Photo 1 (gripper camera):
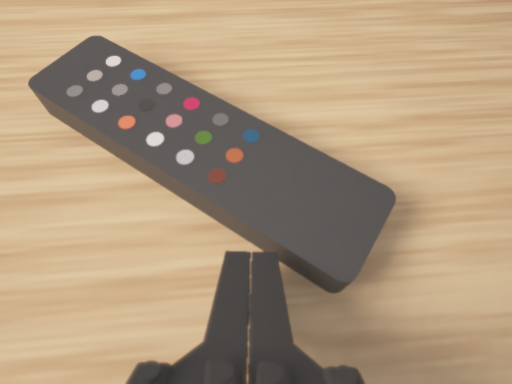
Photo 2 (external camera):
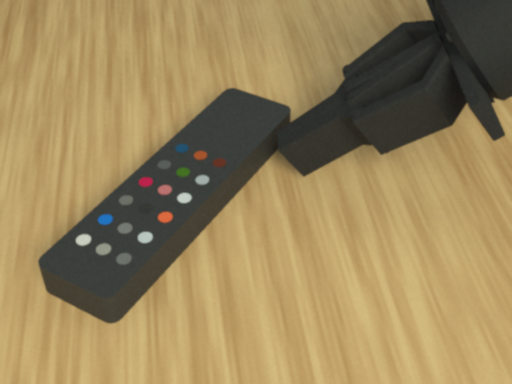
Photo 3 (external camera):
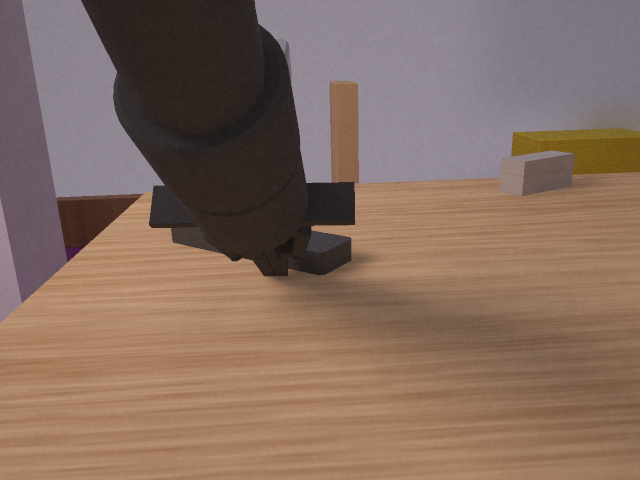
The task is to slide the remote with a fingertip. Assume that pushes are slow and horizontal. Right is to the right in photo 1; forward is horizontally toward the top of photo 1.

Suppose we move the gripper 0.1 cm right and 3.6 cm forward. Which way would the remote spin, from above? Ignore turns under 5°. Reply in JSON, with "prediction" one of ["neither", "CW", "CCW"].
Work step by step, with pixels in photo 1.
The push goes from (250, 279) to (252, 190).
In photo 1, it goes mostly up.
The center of mass is at (198, 146).
The push's line passes right of the center of mass.
Pushing up, right of the center of mass, turns it counterclockwise.
Answer: {"prediction": "CCW"}
